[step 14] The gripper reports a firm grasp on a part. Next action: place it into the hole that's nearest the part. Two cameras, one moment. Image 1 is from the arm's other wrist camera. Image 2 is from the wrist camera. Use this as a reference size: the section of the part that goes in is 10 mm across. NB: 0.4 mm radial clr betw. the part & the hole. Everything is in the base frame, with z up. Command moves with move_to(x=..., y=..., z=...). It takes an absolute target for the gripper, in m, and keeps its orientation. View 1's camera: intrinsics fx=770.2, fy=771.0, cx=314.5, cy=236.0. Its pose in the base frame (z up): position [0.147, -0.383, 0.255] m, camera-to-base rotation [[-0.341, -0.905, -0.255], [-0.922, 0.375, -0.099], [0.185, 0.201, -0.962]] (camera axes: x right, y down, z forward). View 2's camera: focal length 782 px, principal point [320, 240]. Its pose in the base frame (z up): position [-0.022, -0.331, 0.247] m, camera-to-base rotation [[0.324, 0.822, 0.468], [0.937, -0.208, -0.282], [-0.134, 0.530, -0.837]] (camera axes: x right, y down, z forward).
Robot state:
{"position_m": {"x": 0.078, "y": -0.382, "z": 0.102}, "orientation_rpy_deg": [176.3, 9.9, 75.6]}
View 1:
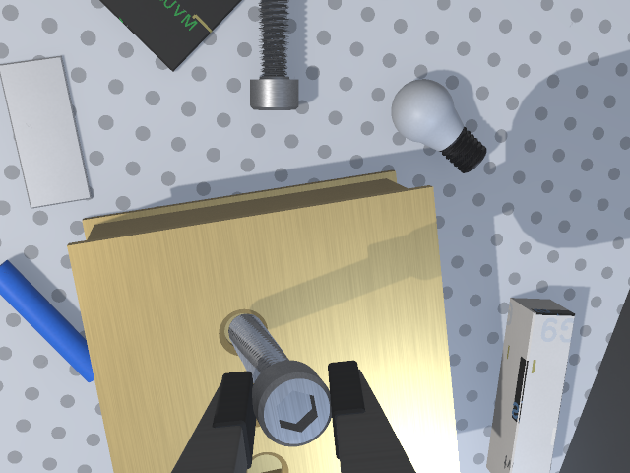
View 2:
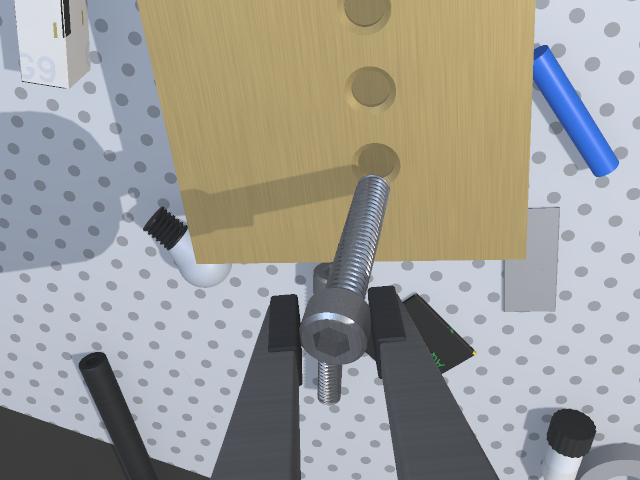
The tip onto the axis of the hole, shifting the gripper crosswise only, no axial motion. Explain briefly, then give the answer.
Now at {"x": 0.078, "y": -0.382, "z": 0.102}
Move by {"x": -0.003, "y": 0.001, "z": 0.000}
x: 0.078 - 0.003 = 0.075
y: -0.382 + 0.001 = -0.381
z: 0.102 + 0.000 = 0.102
Answer: move_to(x=0.075, y=-0.381, z=0.102)

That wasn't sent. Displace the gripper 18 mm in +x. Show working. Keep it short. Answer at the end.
Now at {"x": 0.078, "y": -0.382, "z": 0.102}
Move by {"x": 0.018, "y": 0.000, "z": 0.000}
x: 0.078 + 0.018 = 0.096
y: -0.382 + 0.000 = -0.382
z: 0.102 + 0.000 = 0.102
Answer: move_to(x=0.096, y=-0.382, z=0.102)
